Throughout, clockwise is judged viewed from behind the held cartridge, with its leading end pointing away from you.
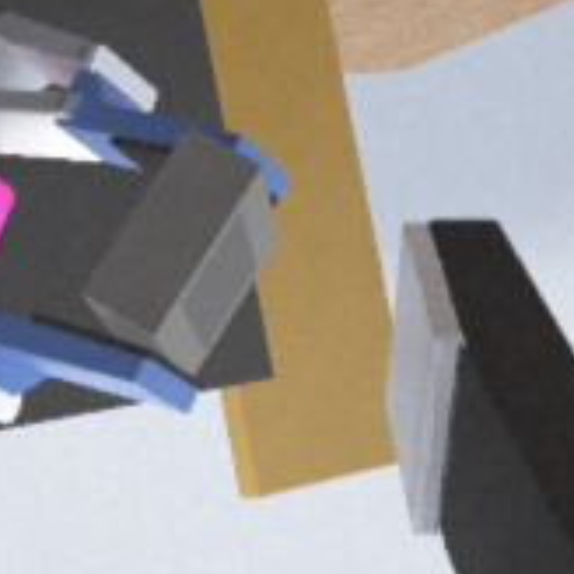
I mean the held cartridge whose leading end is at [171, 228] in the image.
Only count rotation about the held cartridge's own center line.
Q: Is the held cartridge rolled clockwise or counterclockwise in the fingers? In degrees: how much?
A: 9 degrees counterclockwise

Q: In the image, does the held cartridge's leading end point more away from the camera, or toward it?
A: toward
